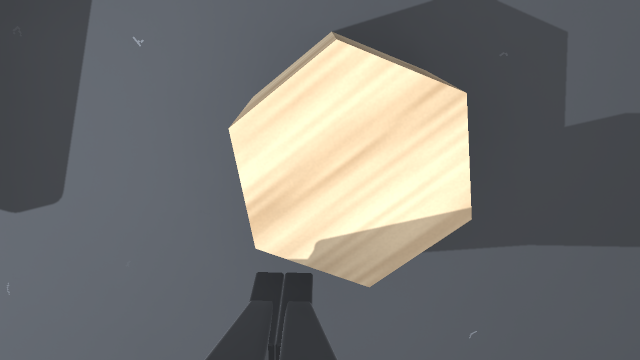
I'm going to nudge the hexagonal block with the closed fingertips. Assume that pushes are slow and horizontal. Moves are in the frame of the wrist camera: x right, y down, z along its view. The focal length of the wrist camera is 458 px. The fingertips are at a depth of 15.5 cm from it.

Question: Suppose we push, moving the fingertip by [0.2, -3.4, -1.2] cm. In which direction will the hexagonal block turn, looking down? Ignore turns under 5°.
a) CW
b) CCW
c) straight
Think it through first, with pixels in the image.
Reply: The push goes from [284, 282] to [288, 181].
In the image, it goes mostly up.
The center of mass is at [349, 150]. Projected to the push's height, it's at [347, 144].
The push's line passes left of the center of mass.
Pushing up, left of the center of mass, turns it clockwise.
Answer: a
